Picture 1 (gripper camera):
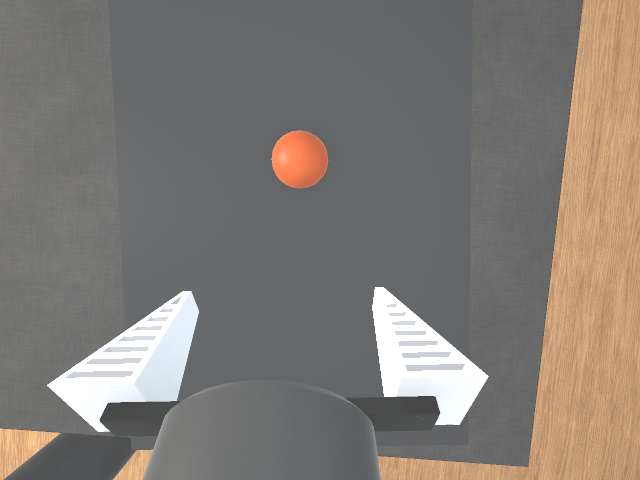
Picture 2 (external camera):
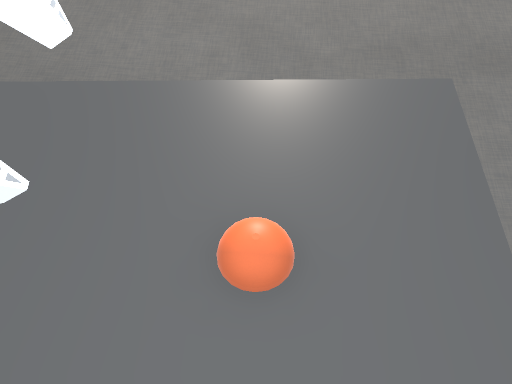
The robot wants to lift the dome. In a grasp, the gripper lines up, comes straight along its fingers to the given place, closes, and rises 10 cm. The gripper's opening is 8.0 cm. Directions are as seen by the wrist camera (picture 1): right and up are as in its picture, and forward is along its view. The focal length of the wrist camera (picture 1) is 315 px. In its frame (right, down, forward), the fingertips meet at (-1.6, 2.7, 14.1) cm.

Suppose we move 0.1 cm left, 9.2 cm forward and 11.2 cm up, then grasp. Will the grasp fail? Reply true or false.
true
